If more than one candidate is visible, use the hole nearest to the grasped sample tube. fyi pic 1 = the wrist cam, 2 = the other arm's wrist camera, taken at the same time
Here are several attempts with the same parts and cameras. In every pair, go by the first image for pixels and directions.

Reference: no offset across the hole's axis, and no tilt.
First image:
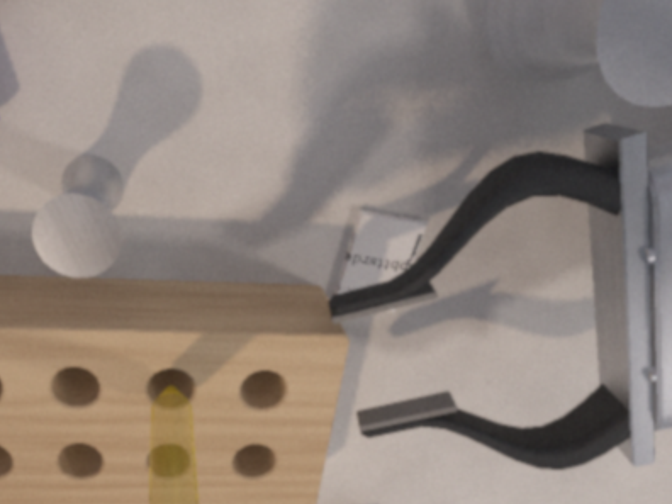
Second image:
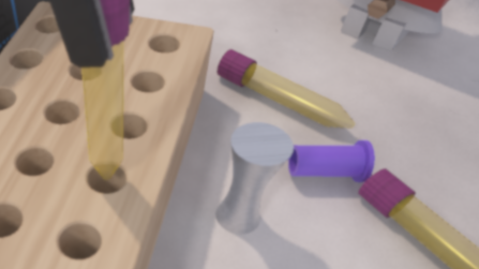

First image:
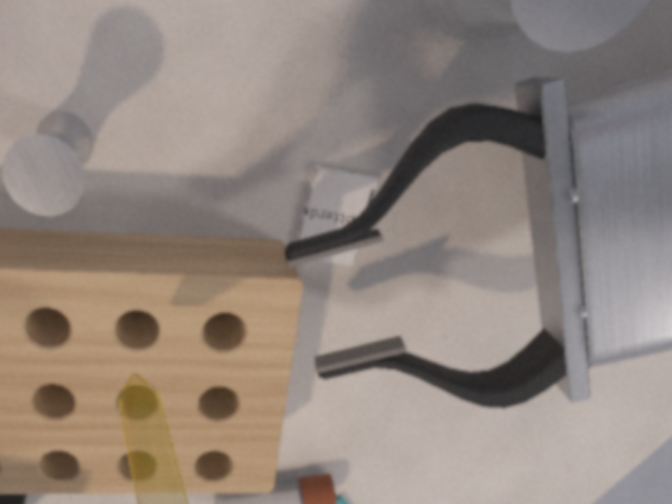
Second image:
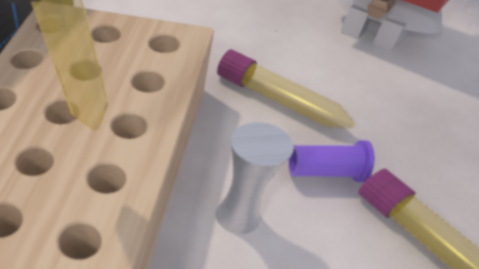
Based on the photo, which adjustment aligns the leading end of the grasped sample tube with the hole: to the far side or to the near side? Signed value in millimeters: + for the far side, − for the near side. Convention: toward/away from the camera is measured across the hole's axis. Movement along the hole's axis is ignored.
-3.1

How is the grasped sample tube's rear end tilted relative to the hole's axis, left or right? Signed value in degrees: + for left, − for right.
-10
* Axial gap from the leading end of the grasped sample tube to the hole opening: 22.1 mm

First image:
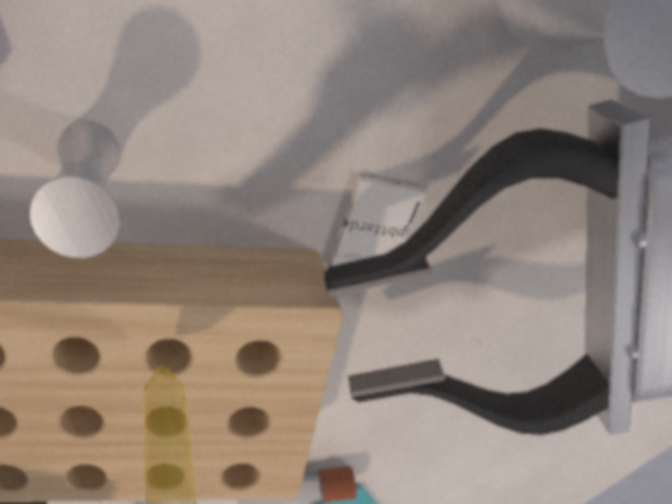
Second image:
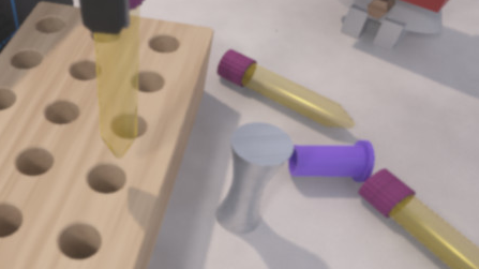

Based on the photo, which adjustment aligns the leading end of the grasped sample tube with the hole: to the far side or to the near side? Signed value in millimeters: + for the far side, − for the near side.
3.9

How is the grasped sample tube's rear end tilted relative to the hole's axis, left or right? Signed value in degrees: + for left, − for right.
-2
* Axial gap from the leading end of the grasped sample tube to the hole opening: 9.8 mm

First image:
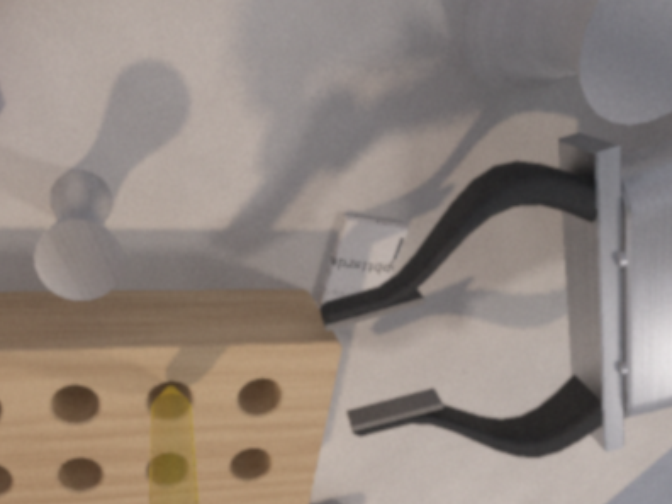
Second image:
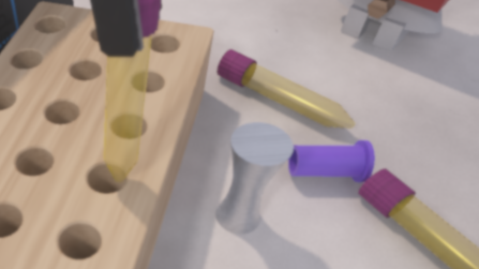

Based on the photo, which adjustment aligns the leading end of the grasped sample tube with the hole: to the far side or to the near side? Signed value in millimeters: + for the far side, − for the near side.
4.3

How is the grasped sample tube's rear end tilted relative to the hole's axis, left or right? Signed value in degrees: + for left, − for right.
5
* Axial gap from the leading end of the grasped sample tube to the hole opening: 0.3 mm
